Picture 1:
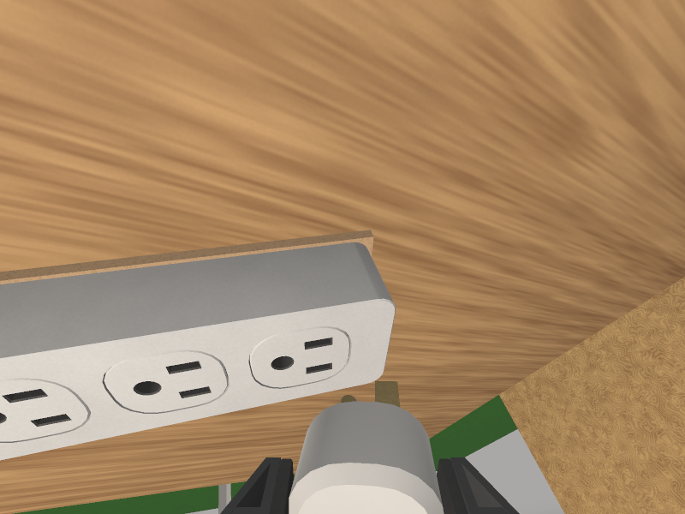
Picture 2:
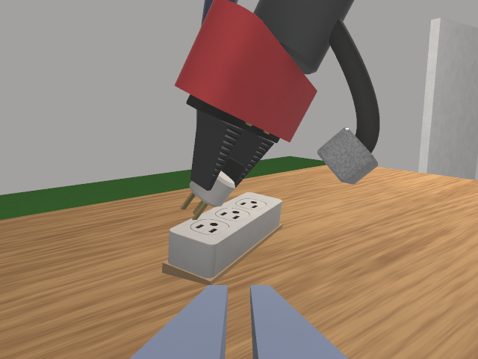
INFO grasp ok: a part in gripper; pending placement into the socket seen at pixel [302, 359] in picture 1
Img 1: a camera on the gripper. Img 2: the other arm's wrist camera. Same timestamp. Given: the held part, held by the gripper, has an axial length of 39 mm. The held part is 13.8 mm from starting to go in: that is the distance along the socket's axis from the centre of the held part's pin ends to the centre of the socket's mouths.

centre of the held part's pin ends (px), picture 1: (368, 401)
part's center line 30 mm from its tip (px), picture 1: (365, 494)
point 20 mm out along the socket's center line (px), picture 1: (313, 424)
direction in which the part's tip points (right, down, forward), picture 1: [0.10, -0.24, 0.97]
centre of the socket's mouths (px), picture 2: (209, 226)
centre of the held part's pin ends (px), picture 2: (191, 214)
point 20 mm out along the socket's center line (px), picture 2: (211, 203)
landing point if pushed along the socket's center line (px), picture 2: (190, 231)
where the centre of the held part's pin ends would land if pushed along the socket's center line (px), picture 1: (356, 361)
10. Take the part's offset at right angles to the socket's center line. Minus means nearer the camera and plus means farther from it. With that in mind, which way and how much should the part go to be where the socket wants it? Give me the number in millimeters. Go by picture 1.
-9.0 mm
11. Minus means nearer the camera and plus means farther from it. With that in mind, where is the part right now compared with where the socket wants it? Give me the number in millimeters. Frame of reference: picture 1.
+9.0 mm
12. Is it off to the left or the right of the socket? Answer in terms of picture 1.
right
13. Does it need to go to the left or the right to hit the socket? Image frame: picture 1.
left
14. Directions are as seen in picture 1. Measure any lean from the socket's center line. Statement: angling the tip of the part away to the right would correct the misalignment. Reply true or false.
false
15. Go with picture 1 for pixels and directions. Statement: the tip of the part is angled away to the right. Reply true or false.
true
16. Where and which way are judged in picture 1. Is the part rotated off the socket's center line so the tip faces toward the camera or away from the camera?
away
